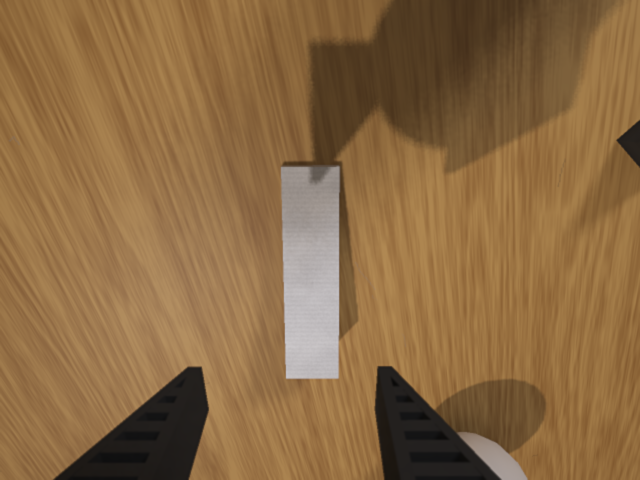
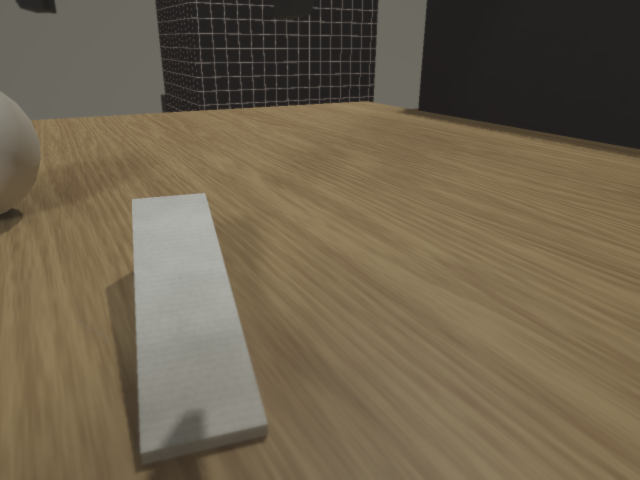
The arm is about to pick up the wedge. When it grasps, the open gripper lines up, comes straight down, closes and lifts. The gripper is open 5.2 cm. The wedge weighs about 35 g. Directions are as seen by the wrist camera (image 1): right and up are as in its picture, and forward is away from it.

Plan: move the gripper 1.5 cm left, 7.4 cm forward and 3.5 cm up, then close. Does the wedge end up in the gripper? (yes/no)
no

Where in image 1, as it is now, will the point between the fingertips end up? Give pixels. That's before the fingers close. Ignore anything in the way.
(270, 260)
